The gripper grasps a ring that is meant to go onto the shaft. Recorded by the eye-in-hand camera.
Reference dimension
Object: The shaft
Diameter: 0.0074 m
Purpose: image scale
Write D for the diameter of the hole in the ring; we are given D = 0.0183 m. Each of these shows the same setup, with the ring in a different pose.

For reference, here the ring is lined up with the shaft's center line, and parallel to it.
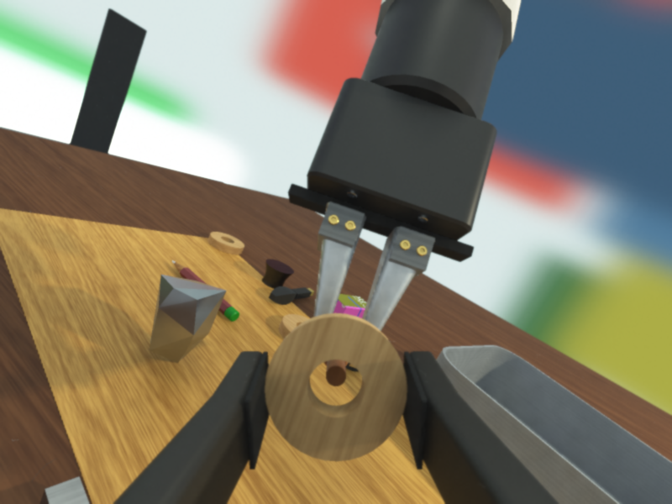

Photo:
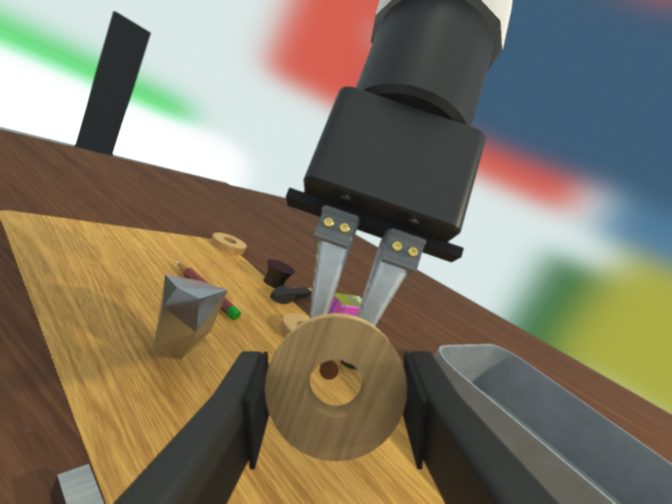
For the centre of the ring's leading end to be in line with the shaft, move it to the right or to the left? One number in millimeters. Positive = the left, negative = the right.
3
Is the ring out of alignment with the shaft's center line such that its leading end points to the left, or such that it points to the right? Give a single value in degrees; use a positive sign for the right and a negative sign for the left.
-0.5
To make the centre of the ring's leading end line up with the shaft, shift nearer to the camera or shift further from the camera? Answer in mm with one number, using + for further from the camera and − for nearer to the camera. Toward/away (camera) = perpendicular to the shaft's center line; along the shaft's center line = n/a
0
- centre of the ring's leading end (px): (336, 378)
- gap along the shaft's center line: 11 mm

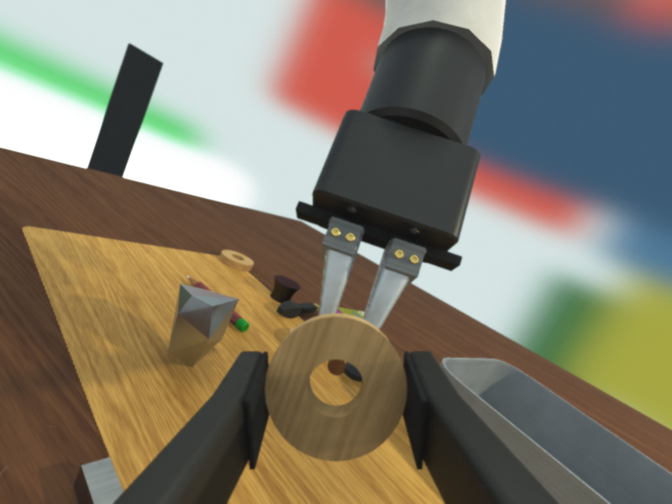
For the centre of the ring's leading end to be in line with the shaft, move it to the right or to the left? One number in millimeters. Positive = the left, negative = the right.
0
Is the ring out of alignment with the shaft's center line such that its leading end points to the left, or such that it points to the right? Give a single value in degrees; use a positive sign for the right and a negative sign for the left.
-1.1
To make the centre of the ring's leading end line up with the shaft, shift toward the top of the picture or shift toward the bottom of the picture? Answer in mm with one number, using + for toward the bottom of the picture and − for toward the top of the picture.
0
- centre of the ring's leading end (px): (336, 378)
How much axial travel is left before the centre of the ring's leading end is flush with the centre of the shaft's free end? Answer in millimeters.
Unclear from nearly end-on: probably 18 to 34 mm. A side view would settle it.

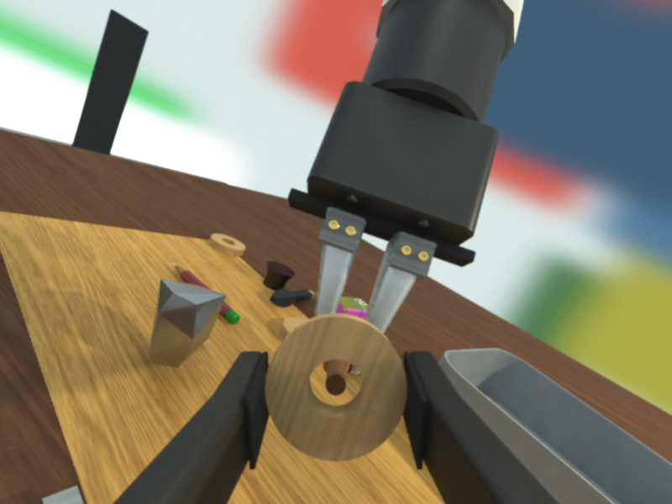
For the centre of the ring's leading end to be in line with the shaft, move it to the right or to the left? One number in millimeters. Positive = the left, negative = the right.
0
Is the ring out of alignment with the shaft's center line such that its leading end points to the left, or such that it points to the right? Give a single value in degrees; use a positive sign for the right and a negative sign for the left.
-0.3
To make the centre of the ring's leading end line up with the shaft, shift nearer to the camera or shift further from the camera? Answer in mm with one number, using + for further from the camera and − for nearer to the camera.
3
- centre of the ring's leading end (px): (336, 378)
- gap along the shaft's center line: 2 mm

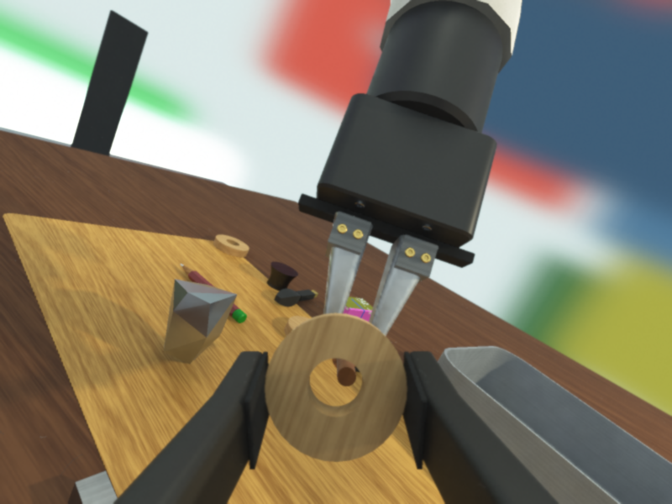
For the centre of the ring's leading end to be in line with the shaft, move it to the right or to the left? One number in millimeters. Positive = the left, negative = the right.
-4
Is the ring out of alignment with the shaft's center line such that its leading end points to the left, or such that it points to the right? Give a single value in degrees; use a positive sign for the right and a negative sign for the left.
-0.2
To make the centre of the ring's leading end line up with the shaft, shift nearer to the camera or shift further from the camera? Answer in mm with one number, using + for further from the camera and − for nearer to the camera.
3
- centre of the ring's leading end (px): (335, 379)
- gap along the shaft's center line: 12 mm
